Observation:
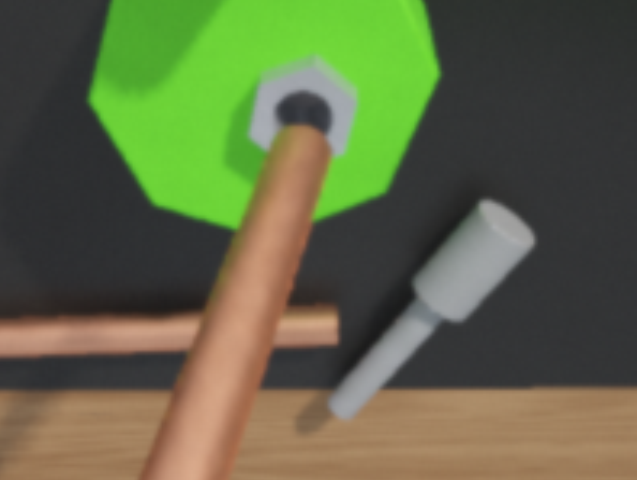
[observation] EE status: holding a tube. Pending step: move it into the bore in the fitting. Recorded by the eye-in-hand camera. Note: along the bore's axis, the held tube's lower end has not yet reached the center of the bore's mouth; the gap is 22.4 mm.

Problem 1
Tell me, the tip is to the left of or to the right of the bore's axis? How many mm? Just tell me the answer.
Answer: 0 mm
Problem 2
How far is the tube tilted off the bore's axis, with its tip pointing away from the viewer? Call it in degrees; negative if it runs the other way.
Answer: -14
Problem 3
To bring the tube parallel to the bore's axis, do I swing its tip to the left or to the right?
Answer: left
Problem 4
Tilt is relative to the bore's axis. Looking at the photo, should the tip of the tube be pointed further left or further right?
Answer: It should be pointed further left.
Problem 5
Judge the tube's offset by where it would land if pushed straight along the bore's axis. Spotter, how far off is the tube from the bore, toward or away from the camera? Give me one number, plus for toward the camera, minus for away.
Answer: +4 mm
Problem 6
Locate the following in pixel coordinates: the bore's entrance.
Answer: (302,119)
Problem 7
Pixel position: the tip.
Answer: (301,151)
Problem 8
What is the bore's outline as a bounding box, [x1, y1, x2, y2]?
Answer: [271, 90, 333, 147]
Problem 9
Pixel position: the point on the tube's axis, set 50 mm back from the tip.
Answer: (224,367)
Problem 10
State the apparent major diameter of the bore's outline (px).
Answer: 62 px
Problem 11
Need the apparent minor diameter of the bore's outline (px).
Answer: 57 px
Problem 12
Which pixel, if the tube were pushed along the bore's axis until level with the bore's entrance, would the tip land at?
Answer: (305,101)
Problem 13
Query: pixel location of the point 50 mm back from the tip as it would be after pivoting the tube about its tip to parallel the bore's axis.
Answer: (289,312)
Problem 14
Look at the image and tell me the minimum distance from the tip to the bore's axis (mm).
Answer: 4 mm
